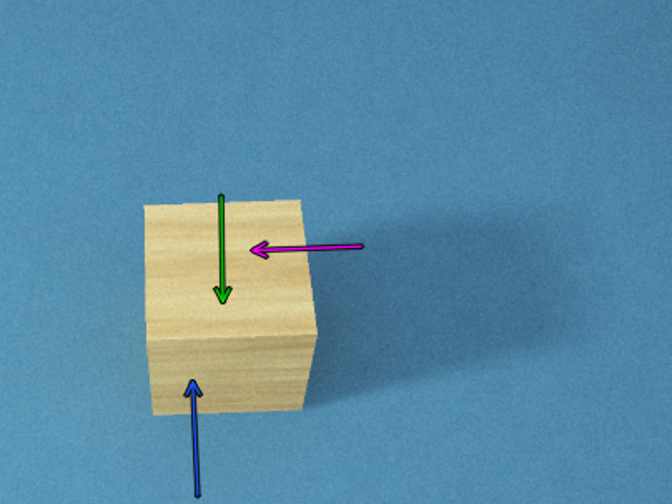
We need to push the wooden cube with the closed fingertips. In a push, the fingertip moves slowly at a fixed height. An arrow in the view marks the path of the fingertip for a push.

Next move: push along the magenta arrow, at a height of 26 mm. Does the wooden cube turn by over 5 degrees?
Yes.
